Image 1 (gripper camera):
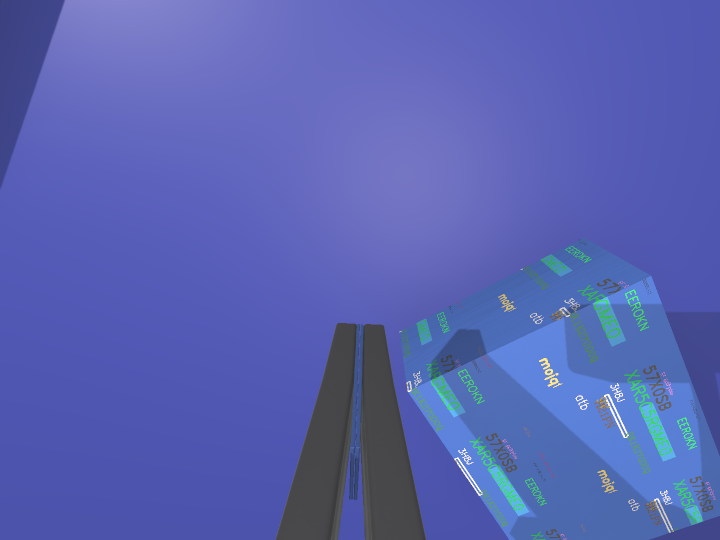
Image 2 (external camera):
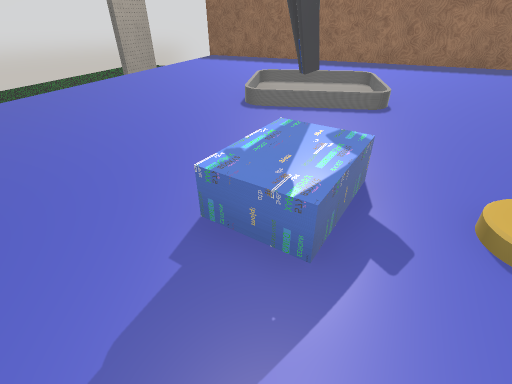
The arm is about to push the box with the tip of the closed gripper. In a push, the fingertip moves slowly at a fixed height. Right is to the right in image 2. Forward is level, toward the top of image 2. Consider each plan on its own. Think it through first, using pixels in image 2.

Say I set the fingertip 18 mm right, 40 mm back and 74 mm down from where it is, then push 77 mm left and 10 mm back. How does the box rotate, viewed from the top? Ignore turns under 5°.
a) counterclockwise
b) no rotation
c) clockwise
Center of mass: (292, 173)
Path: (322, 137) to (263, 140)
Looking along the push, its line passes 90 mm right of the center of mass.
Pushing on the right turns it counterclockwise.
Answer: a

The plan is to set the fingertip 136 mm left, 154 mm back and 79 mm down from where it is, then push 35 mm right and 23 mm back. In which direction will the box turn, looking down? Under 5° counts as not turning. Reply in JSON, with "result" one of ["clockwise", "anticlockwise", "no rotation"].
Center of mass: (292, 173)
Path: (186, 186) to (220, 198)
Looking along the push, its line passes 70 mm right of the center of mass.
Pushing on the right turns it counterclockwise.
Answer: {"result": "anticlockwise"}

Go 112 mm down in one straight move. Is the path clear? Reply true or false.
Path of the gripper's tip: (309, 71) to (302, 152)
Height above the table: 102 mm to -11 mm
After 100 mm, a finger hits the table at (296, 147).
Answer: false

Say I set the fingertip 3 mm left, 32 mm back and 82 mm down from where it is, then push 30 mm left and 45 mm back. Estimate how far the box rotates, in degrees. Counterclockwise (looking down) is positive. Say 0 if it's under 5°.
Center of mass: (292, 173)
Path: (304, 140) to (285, 155)
Looking along the push, its line passes 33 mm right of the center of mass.
Pushing on the right turns it counterclockwise.
Answer: 14

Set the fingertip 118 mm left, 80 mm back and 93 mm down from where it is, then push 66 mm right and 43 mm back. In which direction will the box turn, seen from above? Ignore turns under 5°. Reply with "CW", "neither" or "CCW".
Center of mass: (292, 173)
Path: (215, 164) to (271, 182)
Looking along the push, its line passes 1 mm left of the center of mass.
That leaves almost no lever to turn it.
Answer: neither

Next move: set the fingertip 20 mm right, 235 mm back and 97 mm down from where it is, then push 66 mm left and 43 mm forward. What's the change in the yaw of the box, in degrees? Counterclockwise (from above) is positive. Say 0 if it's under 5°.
Center of mass: (292, 173)
Path: (372, 261) to (281, 226)
Looking along the push, its line passes 54 mm left of the center of mass.
Pushing on the left turns it clockwise.
Answer: -27
